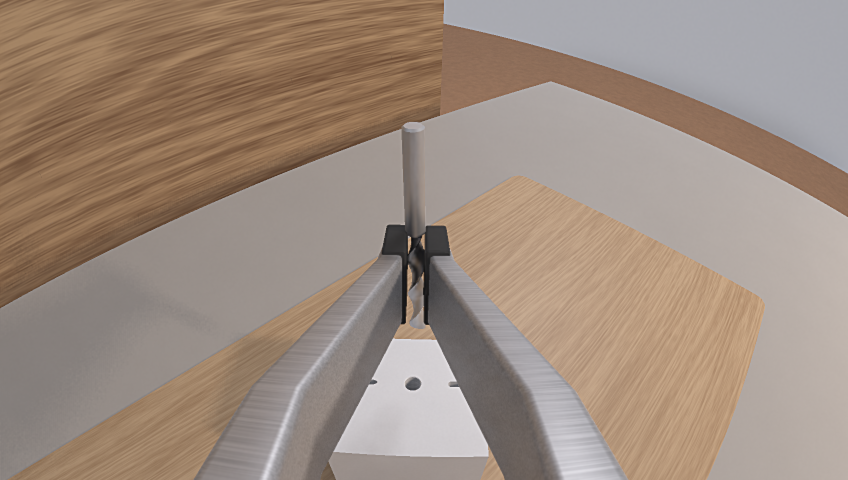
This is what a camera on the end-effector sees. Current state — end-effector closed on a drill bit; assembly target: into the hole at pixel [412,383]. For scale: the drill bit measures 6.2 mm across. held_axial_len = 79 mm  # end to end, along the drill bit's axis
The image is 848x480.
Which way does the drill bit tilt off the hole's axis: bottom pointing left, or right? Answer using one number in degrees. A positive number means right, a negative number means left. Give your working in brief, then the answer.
Bottom at (417, 325)
50 mm back along its center line: (414, 215)
If it were straight, that would be at (418, 215)
The difference has a component of 4.0 px left
At about 3.35 px/mm, that's 4.0 / 3.35 = 1.2 mm
Its tail end leans asin(1.2 / 50) = 1° that way, so its bottom points right
Answer: +1
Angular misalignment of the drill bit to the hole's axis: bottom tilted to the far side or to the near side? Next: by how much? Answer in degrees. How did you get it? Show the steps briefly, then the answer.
Bottom at (417, 325)
50 mm back along its center line: (414, 215)
If it were straight, that would be at (418, 215)
The difference has a component of 0.0 px to the near side
At about 1.92 px/mm, that's 0.0 / 1.92 = 0.0 mm
Its tail end leans asin(0.0 / 50) = 0° that way
Answer: 0 degrees
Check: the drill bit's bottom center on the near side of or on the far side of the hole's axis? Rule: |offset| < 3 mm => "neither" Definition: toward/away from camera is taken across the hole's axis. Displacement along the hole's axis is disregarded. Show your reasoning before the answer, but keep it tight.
Bottom at (417, 325), hole at (412, 383)
Gap along the axis ≈ 28.6 mm
Pushed straight in, it lands at (417, 369)
Its miss has a component of 13.9 px to the far side
Scale that way ≈ 1.96 px/mm
Offset = 13.9 / 1.96 = 7.1 mm
Answer: far side
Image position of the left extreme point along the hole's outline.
(404, 383)
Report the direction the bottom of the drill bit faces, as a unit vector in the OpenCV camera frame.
[0.00, 0.79, 0.61]
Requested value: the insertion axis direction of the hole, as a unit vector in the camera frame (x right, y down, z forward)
[-0.02, 0.79, 0.61]
